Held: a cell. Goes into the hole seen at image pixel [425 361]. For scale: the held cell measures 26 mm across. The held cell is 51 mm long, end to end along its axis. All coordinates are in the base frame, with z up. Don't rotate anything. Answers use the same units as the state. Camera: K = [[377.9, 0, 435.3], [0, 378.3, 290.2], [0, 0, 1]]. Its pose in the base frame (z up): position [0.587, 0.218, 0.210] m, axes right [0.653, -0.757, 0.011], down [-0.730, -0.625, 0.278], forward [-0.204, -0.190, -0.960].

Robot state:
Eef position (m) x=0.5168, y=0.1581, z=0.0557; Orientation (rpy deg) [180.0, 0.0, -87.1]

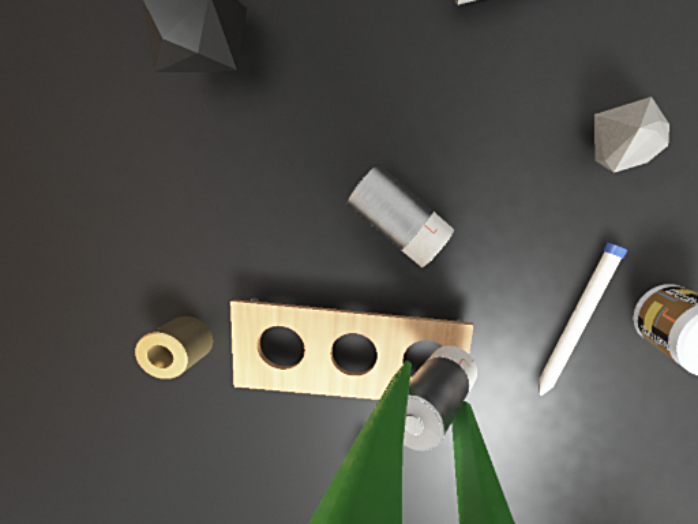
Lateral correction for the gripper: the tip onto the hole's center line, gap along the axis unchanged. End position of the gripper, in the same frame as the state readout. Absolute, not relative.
x=0.5047, y=0.1670, z=0.0557
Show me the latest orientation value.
[180.0, 0.0, -87.1]
